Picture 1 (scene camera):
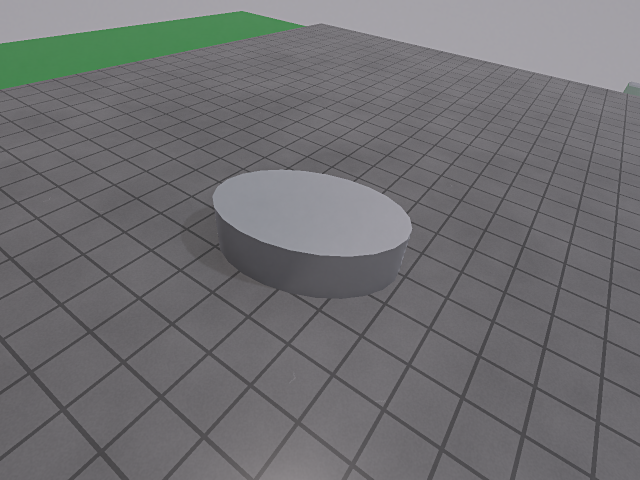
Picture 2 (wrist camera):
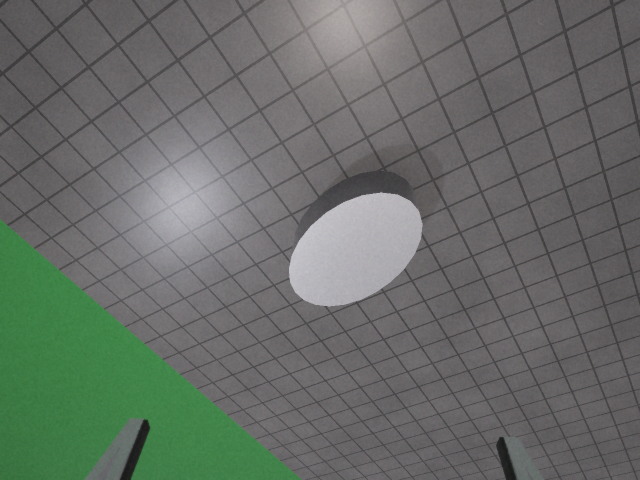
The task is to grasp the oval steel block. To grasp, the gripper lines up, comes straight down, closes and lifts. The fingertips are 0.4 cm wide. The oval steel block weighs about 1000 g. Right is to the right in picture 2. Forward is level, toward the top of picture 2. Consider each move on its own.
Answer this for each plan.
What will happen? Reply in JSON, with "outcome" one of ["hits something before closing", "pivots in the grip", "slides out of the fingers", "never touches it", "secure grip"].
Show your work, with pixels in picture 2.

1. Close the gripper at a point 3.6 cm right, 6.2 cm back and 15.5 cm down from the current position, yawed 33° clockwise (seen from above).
Open fingertips: (324, 229) and (445, 300)
Their height above the table: 1.9 cm
Way in: a finger hits the oval steel block at (325, 234).
Answer: {"outcome": "hits something before closing"}

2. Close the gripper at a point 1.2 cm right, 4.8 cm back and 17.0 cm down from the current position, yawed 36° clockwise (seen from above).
Open fingertips: (287, 193) and (405, 271)
Their height above the table: 0.4 cm
Way in: clear.
The fingers overlap it by 2.3 cm from their tips.
Width at the pads: 6.4 cm
Once gripped, the pads press on it head-on.
Weight: about 1000 g
Center of mass: (352, 241), 0.3 cm horizontally from the middle of where it's gripped
The pads can hold that.
Answer: {"outcome": "secure grip"}

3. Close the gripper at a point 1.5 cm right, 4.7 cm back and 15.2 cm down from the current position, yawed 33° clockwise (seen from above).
Open fingertips: (288, 209) and (416, 284)
Their height above the table: 2.1 cm
Way in: clear.
The fingers overlap it by 0.6 cm from their tips.
Width at the pads: 6.4 cm
Once gripped, the pads press on it head-on.
Weight: about 1000 g
Center of mass: (352, 241), 0.1 cm horizontally from the middle of where it's gripped
The pads can hold that.
Answer: {"outcome": "secure grip"}
